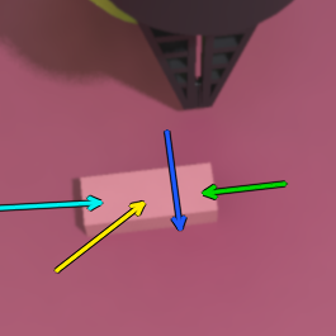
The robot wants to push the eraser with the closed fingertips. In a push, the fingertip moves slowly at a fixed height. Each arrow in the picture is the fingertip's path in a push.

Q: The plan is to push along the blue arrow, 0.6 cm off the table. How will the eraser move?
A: It slides, and turns clockwise by about 45° (seen from above).

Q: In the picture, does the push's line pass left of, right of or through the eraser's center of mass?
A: Right of it

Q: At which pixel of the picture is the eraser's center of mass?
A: (149, 199)

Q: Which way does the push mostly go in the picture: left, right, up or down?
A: down

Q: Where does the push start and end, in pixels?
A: From (167, 131) to (180, 228)
